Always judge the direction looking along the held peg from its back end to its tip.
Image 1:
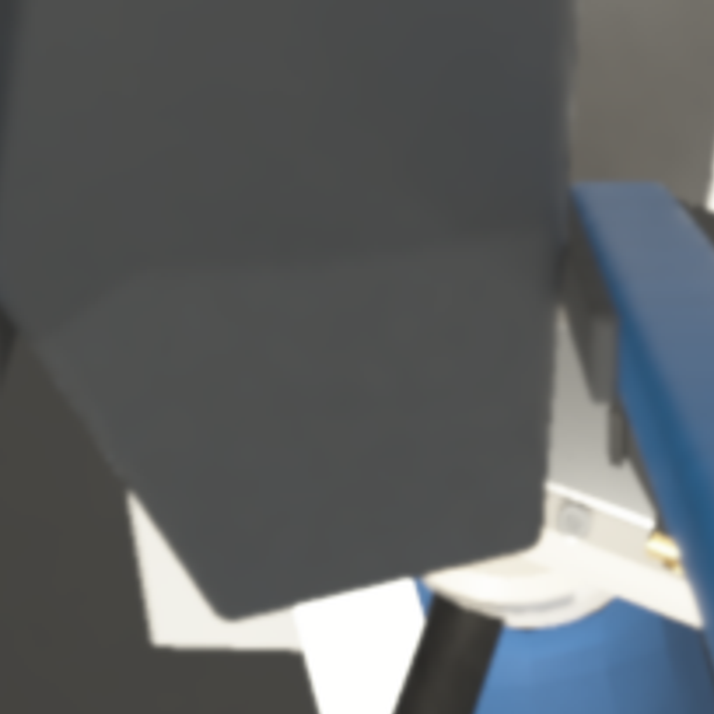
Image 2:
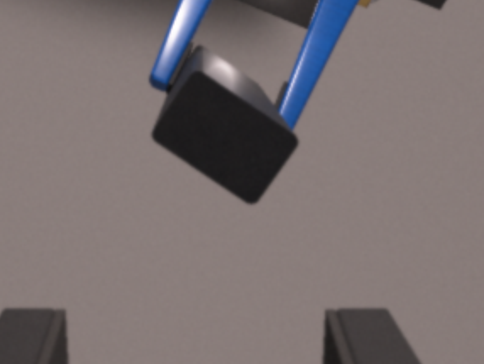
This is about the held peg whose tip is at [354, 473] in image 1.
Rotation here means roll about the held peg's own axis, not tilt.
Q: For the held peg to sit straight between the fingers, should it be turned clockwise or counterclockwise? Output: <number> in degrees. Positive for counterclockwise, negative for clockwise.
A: -12

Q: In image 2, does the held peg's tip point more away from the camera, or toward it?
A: toward
